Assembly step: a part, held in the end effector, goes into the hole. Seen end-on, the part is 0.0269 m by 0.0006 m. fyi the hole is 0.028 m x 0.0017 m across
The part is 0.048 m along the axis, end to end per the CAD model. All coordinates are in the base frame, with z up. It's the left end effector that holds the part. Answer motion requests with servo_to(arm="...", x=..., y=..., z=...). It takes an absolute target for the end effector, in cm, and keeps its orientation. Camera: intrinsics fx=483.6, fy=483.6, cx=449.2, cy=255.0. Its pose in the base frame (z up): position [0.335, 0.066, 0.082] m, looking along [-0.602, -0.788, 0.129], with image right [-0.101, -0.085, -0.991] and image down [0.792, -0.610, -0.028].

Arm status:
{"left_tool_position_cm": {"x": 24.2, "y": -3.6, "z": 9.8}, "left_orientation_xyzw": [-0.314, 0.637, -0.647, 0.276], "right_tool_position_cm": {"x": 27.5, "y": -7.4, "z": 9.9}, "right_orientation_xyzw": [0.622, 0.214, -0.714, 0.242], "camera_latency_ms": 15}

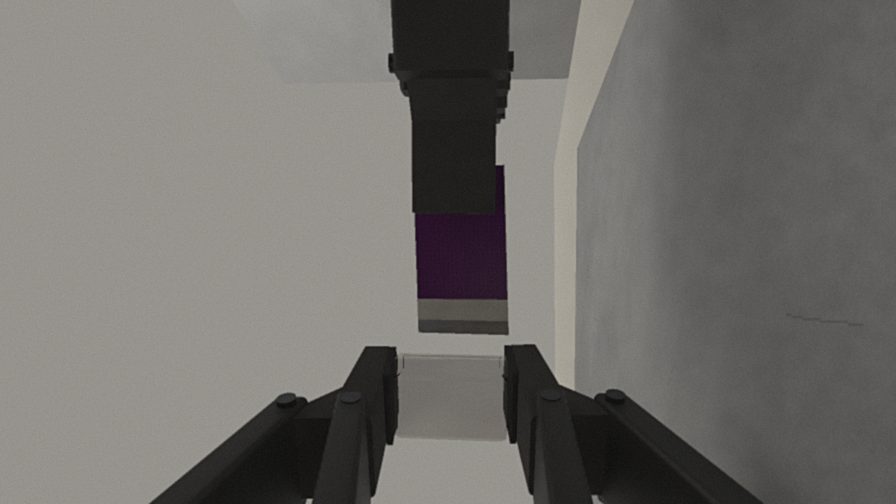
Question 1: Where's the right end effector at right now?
{"x": 27.5, "y": -7.4, "z": 9.9}
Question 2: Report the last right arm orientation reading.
[0.622, 0.214, -0.714, 0.242]
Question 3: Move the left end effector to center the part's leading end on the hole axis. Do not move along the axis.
servo_to(arm="left", x=24.2, y=-3.6, z=10.1)
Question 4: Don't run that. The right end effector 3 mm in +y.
servo_to(arm="right", x=27.5, y=-7.1, z=9.9)
